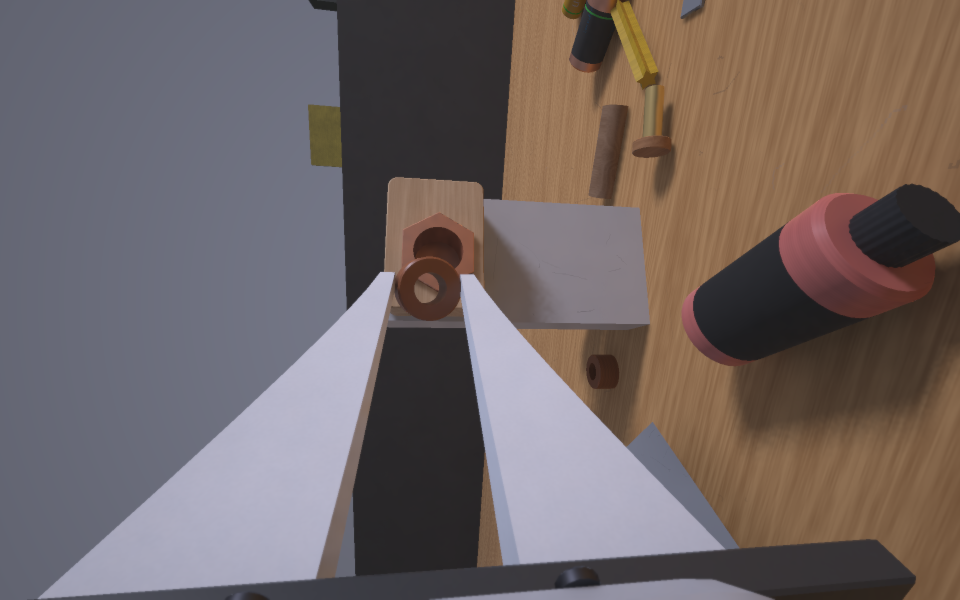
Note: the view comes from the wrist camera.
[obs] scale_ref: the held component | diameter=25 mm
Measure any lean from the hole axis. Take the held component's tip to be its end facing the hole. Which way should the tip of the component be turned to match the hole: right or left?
Right
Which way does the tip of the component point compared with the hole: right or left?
Left
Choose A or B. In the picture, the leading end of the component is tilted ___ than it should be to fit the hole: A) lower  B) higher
B
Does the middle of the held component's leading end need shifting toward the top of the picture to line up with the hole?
Yes
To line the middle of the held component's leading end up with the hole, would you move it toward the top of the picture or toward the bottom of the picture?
Up
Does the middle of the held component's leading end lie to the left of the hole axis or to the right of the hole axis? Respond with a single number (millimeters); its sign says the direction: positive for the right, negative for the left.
-6.4
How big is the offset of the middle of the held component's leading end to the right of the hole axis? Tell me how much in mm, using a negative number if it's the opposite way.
-6.4
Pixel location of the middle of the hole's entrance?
(438, 250)
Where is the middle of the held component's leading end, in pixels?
(424, 287)
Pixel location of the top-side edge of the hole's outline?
(439, 226)
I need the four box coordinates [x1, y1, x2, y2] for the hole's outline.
[413, 226, 463, 274]
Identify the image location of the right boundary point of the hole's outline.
(463, 251)
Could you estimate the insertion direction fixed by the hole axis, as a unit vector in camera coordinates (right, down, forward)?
[-0.14, 0.20, 0.97]
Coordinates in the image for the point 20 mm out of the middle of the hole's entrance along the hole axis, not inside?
(439, 236)
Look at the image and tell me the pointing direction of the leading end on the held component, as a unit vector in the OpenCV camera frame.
[-0.32, -0.05, 0.95]
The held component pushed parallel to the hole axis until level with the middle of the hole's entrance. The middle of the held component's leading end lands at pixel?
(424, 303)
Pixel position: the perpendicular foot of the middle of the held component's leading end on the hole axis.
(440, 226)
